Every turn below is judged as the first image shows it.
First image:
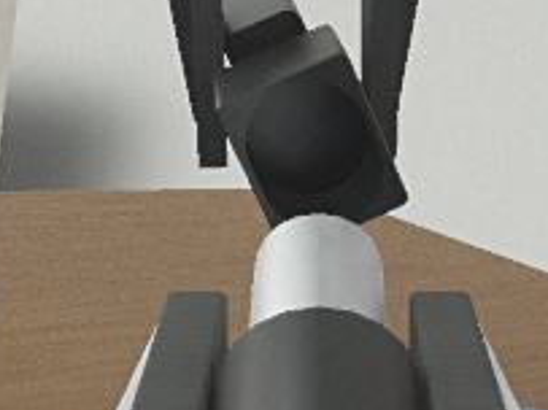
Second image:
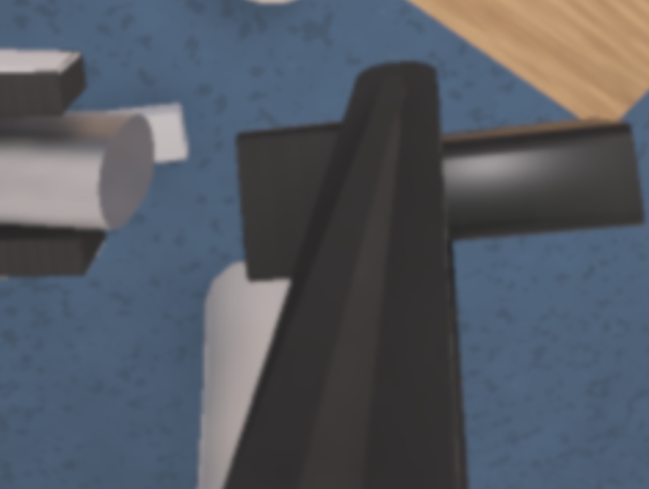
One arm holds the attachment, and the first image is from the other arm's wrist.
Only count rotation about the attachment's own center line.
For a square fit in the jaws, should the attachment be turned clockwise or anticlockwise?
clockwise
